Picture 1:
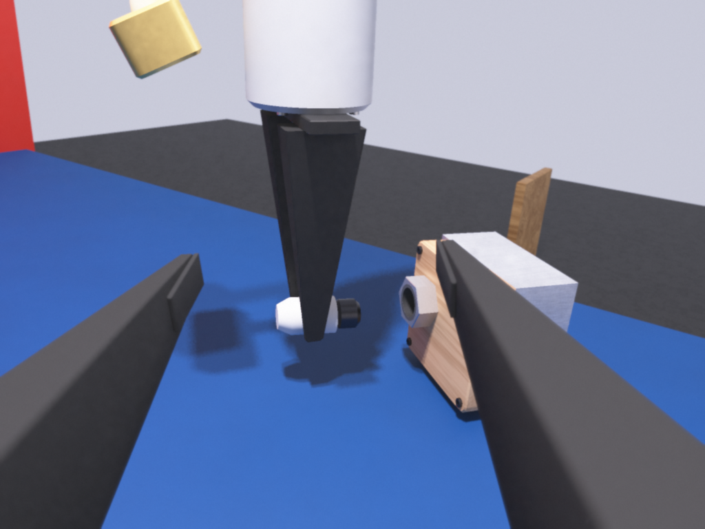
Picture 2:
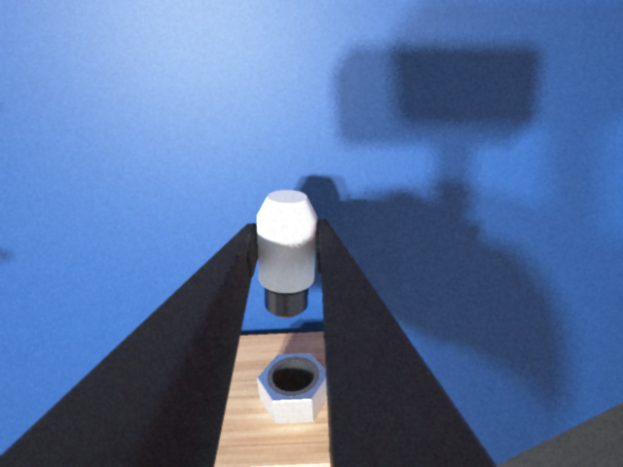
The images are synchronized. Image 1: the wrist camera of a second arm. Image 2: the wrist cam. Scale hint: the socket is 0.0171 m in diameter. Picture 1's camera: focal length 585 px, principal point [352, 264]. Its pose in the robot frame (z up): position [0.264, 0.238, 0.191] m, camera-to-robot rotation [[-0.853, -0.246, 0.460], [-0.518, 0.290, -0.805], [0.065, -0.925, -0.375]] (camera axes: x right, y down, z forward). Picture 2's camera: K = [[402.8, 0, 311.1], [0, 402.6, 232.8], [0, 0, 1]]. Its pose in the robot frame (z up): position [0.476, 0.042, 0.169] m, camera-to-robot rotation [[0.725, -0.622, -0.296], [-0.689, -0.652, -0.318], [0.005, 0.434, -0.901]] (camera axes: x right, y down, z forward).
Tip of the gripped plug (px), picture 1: [358, 312]
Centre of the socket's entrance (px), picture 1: [408, 302]
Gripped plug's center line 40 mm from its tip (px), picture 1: [287, 316]
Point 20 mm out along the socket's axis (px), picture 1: [375, 305]
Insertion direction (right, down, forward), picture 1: [0.95, -0.06, 0.32]
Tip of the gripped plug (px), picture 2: [286, 308]
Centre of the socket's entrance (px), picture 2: [293, 375]
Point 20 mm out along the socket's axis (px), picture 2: [289, 336]
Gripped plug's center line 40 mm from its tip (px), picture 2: [287, 211]
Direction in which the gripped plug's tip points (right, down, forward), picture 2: [-0.03, 0.90, 0.43]
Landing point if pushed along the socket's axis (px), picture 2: [292, 368]
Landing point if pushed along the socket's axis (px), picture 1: [408, 308]
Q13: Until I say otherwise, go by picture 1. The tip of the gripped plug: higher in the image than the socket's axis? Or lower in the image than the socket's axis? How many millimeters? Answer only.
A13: Lower, 3.3 mm
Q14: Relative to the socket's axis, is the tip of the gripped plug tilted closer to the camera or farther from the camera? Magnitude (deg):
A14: Closer, 4.7°
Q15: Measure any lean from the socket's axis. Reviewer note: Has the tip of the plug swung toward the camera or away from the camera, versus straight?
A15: The tip has swung 4.7° toward the camera.
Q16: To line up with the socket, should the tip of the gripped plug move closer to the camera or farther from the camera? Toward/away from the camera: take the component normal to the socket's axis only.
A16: Closer
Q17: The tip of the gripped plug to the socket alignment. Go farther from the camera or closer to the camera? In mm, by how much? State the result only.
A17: Closer, 1.3 mm
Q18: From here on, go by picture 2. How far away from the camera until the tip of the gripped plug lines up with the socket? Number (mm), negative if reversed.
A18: -3.6
